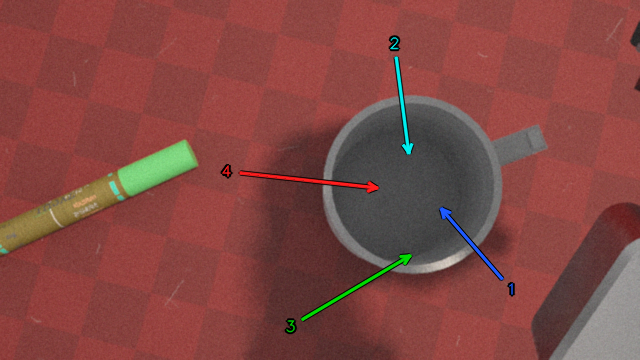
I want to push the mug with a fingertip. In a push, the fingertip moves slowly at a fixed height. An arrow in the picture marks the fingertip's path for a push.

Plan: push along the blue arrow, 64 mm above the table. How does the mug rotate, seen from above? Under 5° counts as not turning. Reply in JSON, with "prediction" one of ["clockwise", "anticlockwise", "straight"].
{"prediction": "straight"}
